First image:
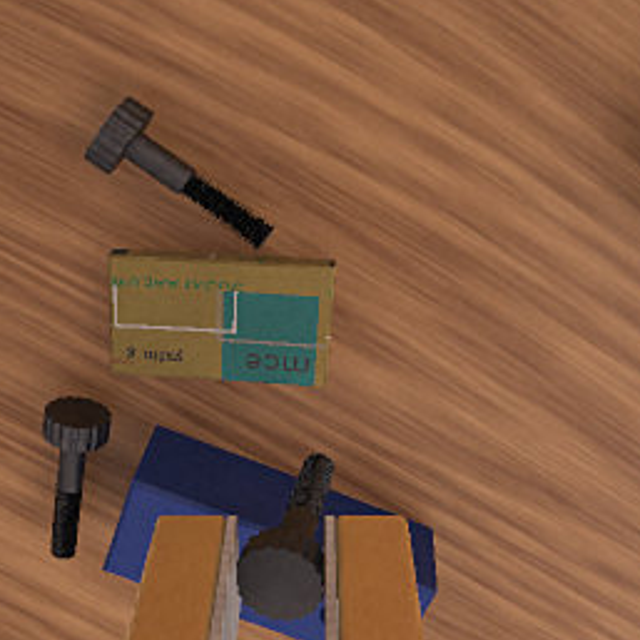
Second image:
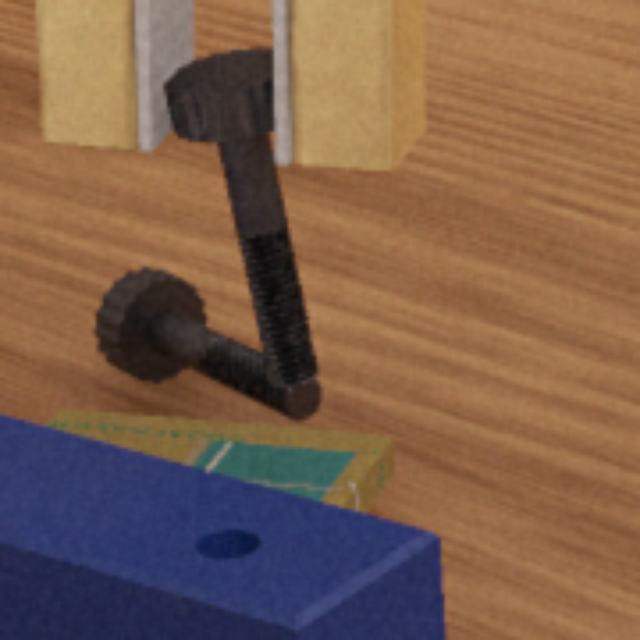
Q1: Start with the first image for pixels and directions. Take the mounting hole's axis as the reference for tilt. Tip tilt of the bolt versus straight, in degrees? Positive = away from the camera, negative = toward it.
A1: -2°

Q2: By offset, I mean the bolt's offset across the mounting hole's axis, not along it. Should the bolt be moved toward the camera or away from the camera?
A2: away from the camera

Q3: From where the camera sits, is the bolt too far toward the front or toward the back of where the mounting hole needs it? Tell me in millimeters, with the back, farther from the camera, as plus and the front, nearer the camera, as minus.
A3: -36 mm

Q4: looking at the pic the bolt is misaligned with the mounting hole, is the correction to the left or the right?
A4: to the right

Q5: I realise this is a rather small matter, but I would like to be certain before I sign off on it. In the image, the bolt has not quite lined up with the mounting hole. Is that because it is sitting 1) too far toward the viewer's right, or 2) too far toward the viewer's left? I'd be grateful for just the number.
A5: 2

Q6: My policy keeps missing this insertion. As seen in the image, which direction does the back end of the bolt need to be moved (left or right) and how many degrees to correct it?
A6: Right, 7 degrees
